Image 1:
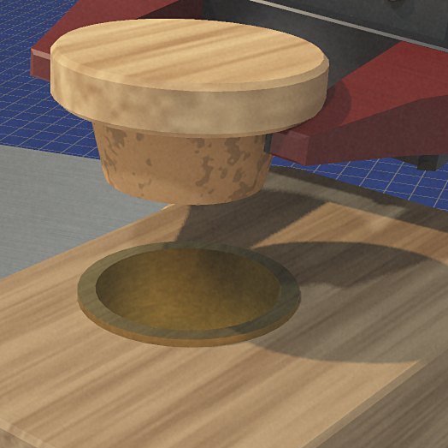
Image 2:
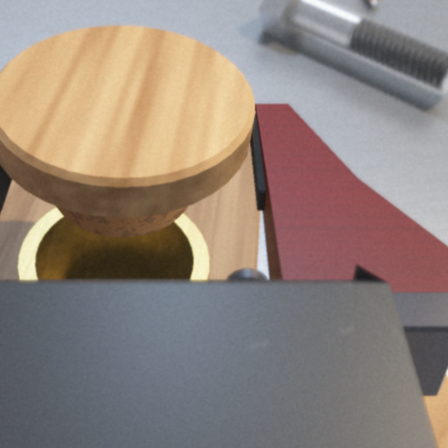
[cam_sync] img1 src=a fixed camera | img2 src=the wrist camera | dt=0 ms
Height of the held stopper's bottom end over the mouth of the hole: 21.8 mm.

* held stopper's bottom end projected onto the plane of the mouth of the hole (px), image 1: (183, 285)
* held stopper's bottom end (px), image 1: (184, 176)
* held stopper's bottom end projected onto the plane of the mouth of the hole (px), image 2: (120, 256)
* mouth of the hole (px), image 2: (115, 256)
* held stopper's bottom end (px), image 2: (123, 182)
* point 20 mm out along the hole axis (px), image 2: (117, 189)
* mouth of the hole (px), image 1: (188, 286)
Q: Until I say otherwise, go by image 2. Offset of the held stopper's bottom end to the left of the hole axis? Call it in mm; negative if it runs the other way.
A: -1
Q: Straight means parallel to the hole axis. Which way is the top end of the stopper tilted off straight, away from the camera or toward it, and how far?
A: Toward the camera, 1.9 degrees
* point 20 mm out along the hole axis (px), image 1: (189, 186)
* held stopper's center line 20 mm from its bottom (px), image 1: (189, 65)
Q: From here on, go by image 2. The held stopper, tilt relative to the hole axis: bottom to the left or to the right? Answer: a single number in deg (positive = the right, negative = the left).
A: 0.9
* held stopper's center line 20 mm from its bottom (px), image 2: (124, 103)
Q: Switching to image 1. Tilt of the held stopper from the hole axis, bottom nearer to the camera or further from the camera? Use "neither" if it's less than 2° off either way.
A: neither
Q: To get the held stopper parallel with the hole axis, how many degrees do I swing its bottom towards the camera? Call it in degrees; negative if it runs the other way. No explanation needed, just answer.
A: -1.2
